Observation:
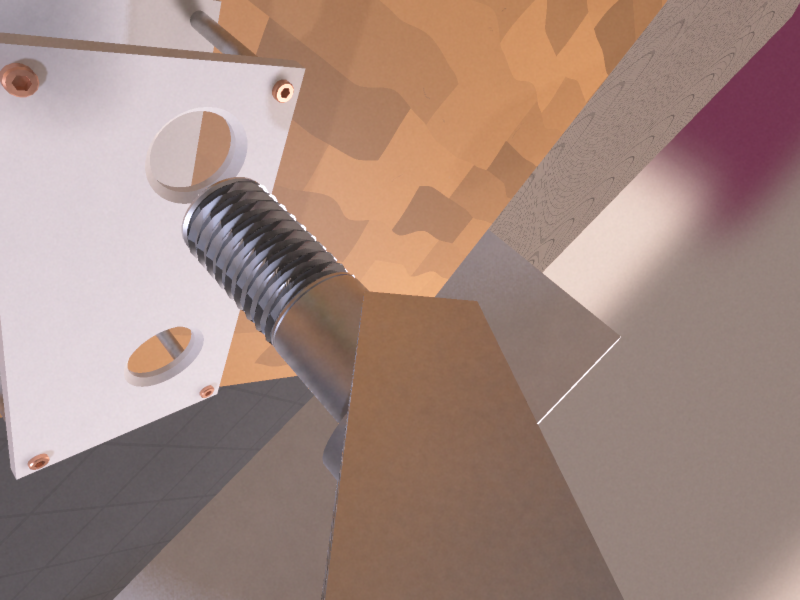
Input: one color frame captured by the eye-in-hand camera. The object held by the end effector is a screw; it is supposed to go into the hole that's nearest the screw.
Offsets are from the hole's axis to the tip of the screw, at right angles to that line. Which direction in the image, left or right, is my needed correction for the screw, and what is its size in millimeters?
Right, 4.7 mm
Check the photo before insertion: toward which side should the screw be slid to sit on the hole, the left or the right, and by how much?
The right, 4.7 mm
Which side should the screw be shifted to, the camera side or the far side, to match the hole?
The far side, 5.4 mm.
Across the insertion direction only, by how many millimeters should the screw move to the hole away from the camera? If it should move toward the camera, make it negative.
+5.4 mm
